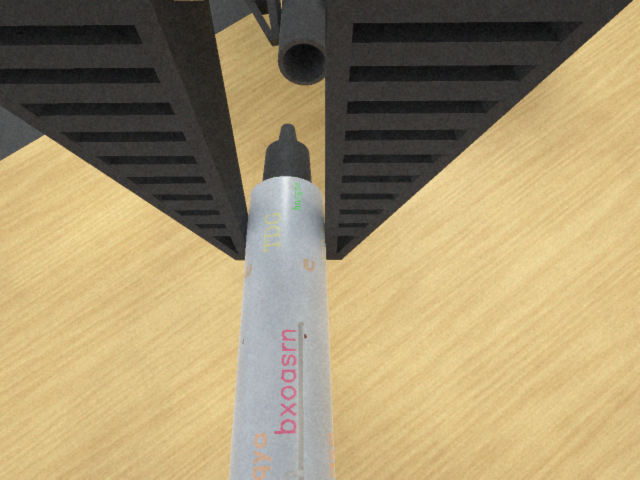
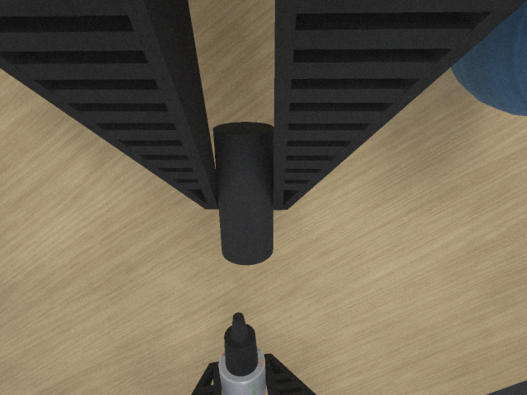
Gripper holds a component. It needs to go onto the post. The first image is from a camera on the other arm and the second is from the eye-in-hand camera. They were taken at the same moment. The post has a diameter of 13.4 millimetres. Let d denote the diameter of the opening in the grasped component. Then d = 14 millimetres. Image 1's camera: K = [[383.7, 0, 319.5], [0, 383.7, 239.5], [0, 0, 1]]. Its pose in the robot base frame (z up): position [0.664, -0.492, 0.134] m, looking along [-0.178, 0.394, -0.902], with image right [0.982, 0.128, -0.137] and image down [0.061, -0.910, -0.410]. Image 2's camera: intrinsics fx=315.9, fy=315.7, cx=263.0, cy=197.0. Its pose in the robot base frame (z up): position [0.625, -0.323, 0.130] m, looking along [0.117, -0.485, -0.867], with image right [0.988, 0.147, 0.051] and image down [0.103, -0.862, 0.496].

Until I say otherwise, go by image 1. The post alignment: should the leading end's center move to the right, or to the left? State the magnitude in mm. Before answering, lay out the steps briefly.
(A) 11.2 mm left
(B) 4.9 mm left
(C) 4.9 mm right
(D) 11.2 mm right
Leading end at (304, 63), post at (288, 128)
Gap along the axis ≈ 28.9 mm
Pushed straight on, it lands at (305, 128)
Its miss has a component of 17.1 px to the right
Scale that way ≈ 3.47 px/mm
Offset = 17.1 / 3.47 = 4.9 mm
Final answer: B
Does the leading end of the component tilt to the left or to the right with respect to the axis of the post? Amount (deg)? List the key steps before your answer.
Leading end at (304, 63)
30 mm back along its center line: (305, 11)
If it were straight, that would be at (303, 10)
The difference has a component of 1.9 px to the right
At about 2.75 px/mm, that's 1.9 / 2.75 = 0.7 mm
Its tail end leans asin(0.7 / 30) = 1° that way, so its leading end points to the left
Final answer: 1° left
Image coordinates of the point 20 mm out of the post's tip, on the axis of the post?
(288, 82)
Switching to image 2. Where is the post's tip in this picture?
(238, 316)
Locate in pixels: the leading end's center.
(247, 250)
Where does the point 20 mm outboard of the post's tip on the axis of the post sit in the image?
(234, 273)
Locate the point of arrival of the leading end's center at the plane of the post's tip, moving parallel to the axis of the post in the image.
(251, 314)
